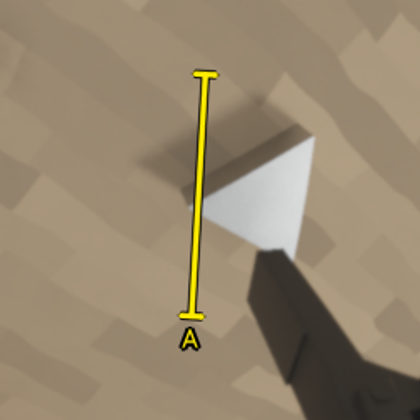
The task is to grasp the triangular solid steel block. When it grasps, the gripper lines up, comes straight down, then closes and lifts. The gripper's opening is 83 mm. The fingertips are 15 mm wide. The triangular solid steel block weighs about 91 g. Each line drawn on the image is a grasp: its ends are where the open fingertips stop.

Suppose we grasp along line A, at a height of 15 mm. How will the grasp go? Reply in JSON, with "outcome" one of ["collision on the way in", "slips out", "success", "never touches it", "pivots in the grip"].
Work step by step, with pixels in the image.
Open fingertips: [205, 74] and [191, 316]
Way in: clear.
Between the pads: nothing. They close 3 mm short of it.
Answer: {"outcome": "never touches it"}
